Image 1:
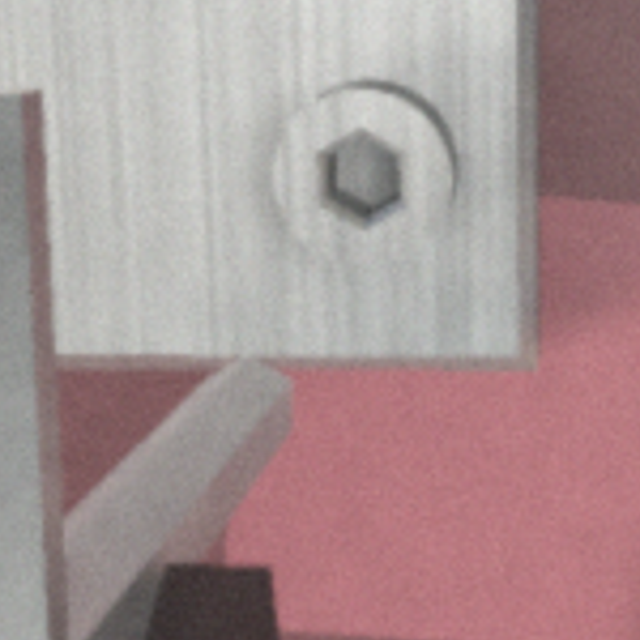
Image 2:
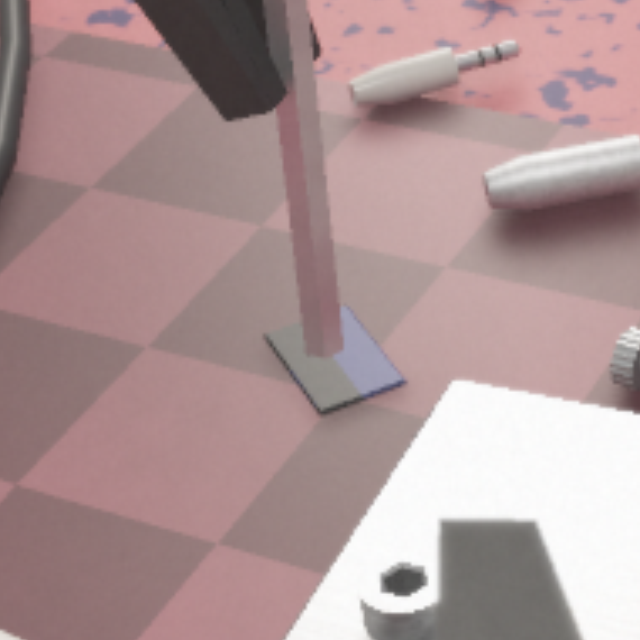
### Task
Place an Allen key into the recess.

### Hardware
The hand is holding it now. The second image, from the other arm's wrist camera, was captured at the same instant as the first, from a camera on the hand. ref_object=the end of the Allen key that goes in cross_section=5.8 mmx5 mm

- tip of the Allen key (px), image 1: (250, 403)
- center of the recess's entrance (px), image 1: (362, 179)
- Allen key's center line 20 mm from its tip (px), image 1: (190, 473)
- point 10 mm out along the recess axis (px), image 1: (347, 199)
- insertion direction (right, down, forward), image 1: [-0.01, -0.27, 0.96]
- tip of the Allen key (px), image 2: (324, 346)
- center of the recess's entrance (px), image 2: (403, 579)
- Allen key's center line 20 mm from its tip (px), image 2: (310, 221)
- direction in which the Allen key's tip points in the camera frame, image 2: [0.04, 0.75, 0.66]
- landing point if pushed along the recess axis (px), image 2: (360, 554)
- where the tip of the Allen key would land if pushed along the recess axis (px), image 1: (326, 287)

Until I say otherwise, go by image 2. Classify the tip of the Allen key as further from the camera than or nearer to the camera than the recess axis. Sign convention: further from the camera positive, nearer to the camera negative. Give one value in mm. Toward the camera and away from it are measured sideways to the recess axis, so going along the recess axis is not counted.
6.6

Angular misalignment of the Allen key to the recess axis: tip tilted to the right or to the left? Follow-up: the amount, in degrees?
left, 3°

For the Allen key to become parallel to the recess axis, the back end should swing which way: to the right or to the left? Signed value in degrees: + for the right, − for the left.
-3

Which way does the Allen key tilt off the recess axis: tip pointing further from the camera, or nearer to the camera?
further

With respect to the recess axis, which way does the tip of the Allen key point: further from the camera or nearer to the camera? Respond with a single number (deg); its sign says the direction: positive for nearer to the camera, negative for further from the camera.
-2
